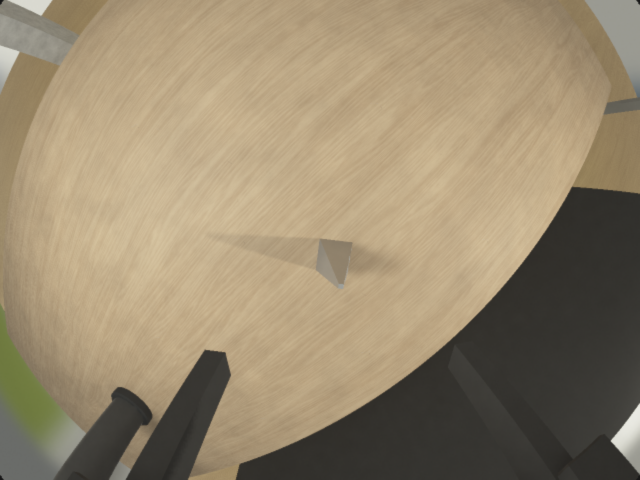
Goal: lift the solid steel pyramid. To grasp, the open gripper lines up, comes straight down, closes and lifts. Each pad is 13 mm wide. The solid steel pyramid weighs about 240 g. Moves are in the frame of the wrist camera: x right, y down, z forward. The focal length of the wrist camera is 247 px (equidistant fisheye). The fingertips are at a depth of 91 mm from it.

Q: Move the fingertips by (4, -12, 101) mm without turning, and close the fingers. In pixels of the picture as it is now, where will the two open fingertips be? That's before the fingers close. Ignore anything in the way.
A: (276, 290) and (395, 288)

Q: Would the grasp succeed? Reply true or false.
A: false

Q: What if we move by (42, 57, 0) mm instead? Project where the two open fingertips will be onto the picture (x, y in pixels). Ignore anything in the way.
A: (327, 456) and (490, 424)

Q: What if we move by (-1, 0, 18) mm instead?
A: (239, 345) and (431, 340)

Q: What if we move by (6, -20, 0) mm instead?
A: (238, 320) and (466, 311)

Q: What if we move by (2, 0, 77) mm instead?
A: (269, 312) and (402, 309)
